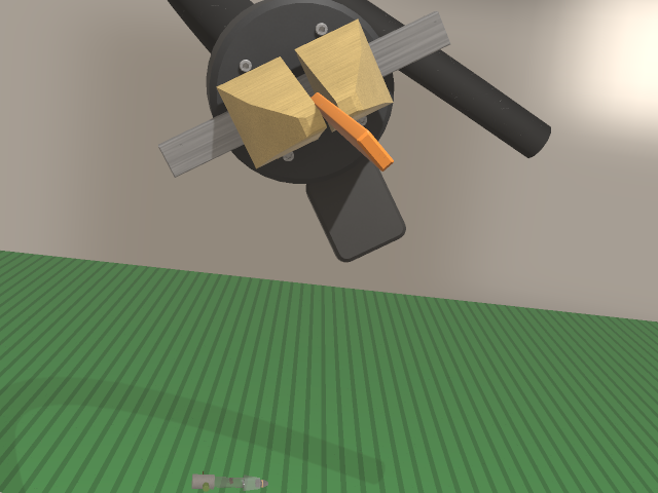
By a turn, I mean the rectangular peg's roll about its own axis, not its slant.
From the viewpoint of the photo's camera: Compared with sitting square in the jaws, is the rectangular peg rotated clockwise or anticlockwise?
Anticlockwise

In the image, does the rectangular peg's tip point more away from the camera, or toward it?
Toward
